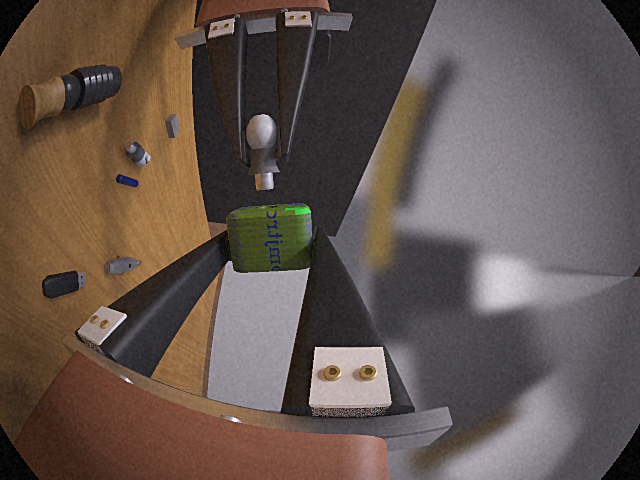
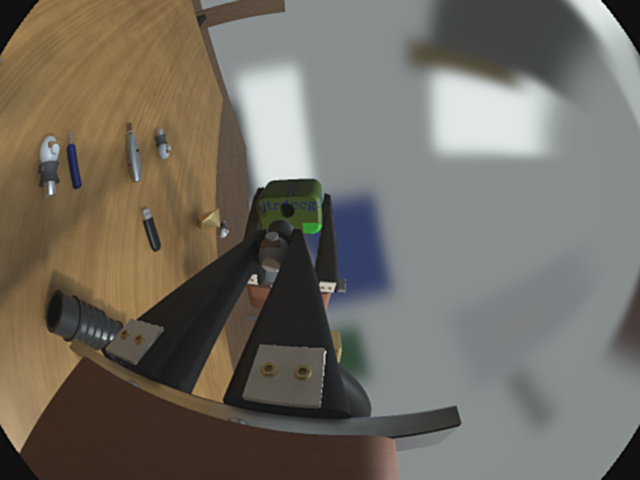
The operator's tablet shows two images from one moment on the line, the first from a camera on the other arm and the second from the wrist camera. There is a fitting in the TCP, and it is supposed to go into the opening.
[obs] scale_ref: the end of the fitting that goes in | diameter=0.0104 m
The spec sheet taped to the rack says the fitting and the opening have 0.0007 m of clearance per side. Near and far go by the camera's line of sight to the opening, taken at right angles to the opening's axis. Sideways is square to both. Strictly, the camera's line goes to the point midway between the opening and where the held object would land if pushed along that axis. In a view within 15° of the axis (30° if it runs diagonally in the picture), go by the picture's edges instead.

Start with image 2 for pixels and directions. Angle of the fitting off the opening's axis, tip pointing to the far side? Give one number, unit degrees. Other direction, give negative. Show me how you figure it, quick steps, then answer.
Tip at (284, 225)
30 mm back along its center line: (275, 250)
If it were straight, that would be at (276, 250)
The difference has a component of 0.0 px to the near side
At about 1.31 px/mm, that's 0.0 / 1.31 = 0.0 mm
Its rear end leans asin(0.0 / 30) = 0° that way
So: 0
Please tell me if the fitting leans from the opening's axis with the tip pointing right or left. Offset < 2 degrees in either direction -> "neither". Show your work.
Tip at (284, 225)
30 mm back along its center line: (275, 250)
If it were straight, that would be at (276, 250)
The difference has a component of 0.9 px left
At about 1.68 px/mm, that's 0.9 / 1.68 = 0.5 mm
Its rear end leans asin(0.5 / 30) = 1° that way, so its tip points right
So: neither
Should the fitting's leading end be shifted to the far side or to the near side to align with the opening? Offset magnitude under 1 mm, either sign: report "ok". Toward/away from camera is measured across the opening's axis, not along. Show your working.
Image 2: tip at (284, 225), opening at (286, 210)
Image 1: tip at (265, 189), opening at (268, 207)
Let g be the gap along the axis, d the offset away from image 2's camera, and s the offset to the right in image 2
s ≈ 1.4 mm
In image 2 it looks 10.2 mm out along the axis: 0.48 g + 0.88 d - 0.01 s = 10.2
In image 1 it looks 10.5 mm out along the axis: 0.99 g - 0.1 d - 0.06 s = 10.5
Solving: g = 11.2 mm, d = 5.5 mm
So: near side
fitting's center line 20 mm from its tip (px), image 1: (262, 155)
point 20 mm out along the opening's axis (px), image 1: (266, 174)
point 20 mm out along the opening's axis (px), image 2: (282, 224)
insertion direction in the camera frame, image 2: [0.03, -0.56, 0.83]
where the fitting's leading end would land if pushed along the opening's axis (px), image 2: (286, 217)
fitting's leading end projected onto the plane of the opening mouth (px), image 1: (266, 208)
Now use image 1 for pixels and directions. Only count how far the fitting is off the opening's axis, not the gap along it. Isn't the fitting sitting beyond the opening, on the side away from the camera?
No
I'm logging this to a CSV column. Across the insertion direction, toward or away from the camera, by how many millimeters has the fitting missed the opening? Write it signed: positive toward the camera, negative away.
5.5
